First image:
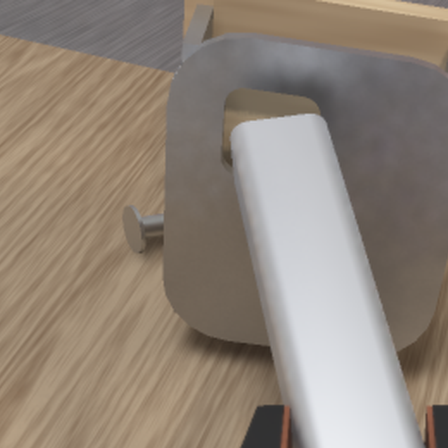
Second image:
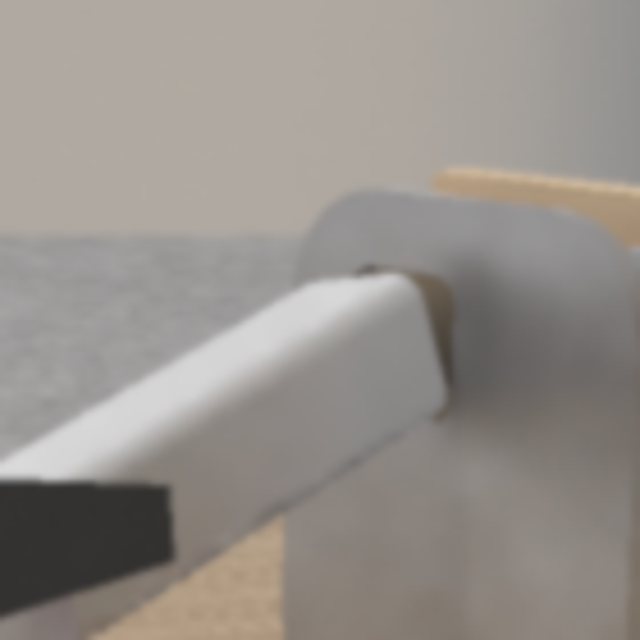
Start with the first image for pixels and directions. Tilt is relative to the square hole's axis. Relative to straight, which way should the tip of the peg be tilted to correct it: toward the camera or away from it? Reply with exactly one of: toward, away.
away
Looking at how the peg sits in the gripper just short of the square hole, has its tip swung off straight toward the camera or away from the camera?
Its tip has swung 13° toward the camera.
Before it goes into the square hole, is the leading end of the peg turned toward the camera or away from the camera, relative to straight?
toward
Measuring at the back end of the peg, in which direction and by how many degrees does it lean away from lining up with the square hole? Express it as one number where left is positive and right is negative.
-16°
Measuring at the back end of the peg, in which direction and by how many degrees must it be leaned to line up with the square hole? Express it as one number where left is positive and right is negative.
+16°
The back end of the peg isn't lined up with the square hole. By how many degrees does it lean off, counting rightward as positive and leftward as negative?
+16°
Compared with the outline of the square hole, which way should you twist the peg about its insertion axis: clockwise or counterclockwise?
Twist it clockwise.
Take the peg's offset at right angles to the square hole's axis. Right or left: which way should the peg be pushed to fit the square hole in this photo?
It should be pushed to the left.
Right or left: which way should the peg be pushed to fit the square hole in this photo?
It should be pushed to the left.
